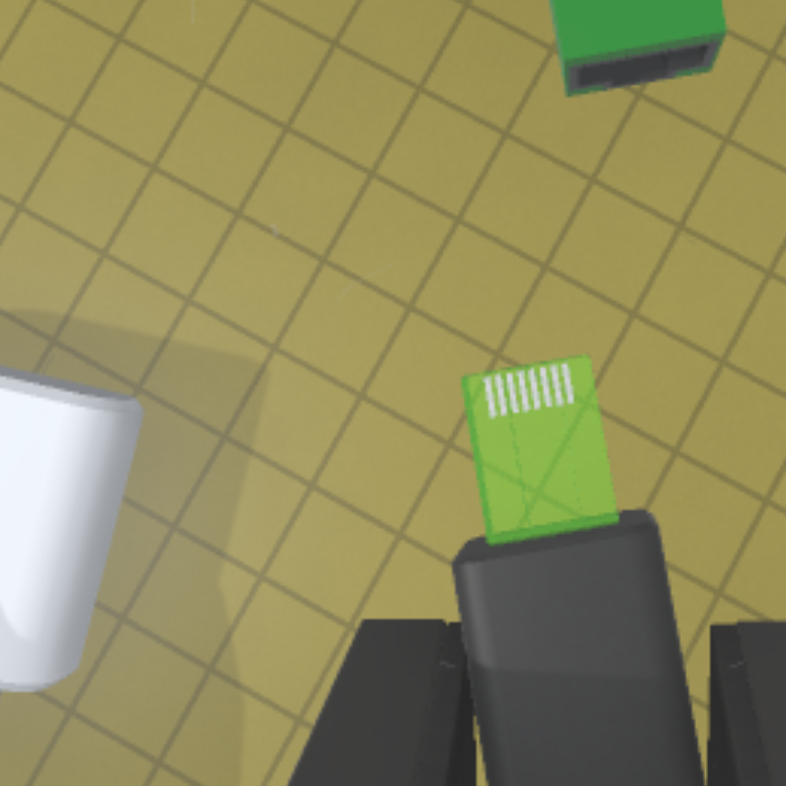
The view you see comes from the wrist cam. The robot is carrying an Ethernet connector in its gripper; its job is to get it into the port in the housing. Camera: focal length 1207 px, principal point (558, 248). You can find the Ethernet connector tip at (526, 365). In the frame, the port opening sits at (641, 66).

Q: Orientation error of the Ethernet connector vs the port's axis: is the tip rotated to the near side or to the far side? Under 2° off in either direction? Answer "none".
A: none

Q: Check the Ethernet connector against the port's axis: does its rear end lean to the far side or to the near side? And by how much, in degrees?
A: 0°
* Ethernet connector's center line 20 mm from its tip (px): (564, 587)
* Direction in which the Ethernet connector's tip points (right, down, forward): [-0.17, -0.98, 0.11]
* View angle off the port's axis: 76°
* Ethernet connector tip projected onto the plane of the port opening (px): (479, 94)
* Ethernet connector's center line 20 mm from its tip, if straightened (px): (564, 587)
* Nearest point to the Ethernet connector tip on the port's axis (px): (692, 336)
